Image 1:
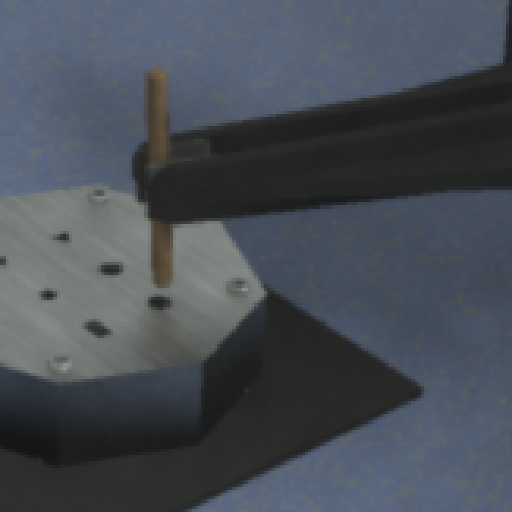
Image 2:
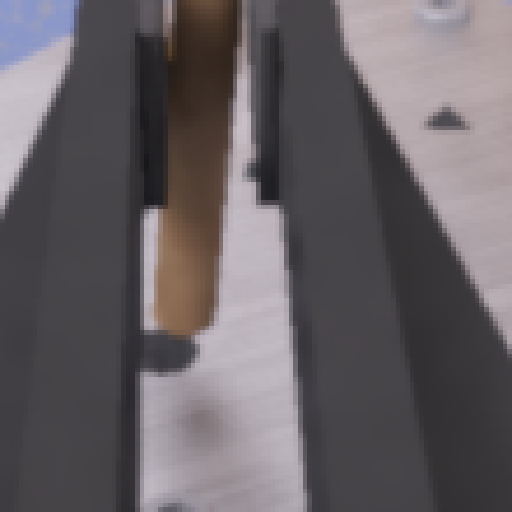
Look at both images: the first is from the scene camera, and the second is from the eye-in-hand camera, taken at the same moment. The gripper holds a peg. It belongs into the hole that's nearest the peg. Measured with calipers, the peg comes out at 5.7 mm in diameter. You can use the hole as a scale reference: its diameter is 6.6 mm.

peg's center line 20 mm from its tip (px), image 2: [198, 131]
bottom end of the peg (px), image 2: [183, 324]
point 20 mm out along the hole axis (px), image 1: [162, 237]
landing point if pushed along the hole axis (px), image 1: [162, 297]
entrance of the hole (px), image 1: [159, 302]
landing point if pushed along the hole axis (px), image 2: [185, 361]
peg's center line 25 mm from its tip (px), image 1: [160, 198]
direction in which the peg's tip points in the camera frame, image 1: [0.00, 0.83, 0.55]
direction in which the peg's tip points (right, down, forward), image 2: [-0.02, 0.85, 0.53]

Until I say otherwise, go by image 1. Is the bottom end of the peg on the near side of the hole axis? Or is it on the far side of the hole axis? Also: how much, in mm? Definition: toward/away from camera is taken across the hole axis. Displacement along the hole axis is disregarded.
2.3 mm to the far side

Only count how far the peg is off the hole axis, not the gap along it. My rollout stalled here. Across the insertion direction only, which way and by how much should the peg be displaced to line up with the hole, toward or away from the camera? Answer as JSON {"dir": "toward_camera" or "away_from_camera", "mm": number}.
{"dir": "toward_camera", "mm": 2.3}
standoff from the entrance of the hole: 4.2 mm
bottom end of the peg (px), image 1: [162, 284]

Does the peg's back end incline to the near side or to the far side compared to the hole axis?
far side
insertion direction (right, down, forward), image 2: [0.07, 0.83, 0.55]

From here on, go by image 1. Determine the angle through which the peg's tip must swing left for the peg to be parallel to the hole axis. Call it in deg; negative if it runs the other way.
4

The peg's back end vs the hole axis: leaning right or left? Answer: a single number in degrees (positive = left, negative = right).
4
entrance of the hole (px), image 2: [163, 351]
